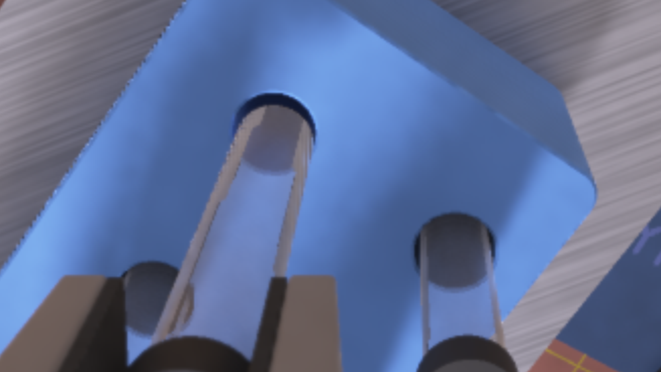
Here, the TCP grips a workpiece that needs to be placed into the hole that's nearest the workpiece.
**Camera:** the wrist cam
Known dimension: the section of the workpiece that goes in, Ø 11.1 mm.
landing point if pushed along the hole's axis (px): [281, 115]
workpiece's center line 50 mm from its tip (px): [231, 280]
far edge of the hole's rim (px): [263, 171]
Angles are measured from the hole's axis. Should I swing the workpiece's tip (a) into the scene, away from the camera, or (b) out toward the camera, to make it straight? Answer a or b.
b
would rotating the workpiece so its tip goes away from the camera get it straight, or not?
no
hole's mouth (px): [273, 133]
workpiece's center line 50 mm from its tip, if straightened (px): [234, 294]
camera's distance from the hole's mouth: 21.0 cm
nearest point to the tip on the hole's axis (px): [266, 159]
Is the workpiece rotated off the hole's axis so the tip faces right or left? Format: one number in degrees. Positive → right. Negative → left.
+1
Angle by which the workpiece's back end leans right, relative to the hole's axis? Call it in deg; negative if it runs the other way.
-1
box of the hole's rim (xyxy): [232, 93, 315, 172]
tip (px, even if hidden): [275, 140]
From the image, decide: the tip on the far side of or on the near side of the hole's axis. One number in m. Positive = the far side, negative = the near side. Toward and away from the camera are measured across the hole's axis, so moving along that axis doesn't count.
-0.0030
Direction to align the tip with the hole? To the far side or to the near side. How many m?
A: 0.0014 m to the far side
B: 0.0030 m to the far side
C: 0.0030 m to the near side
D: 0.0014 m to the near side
B
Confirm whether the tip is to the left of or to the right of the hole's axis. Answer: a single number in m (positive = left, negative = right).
-0.0004
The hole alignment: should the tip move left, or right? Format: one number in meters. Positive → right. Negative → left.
-0.0004
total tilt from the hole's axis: 2 degrees
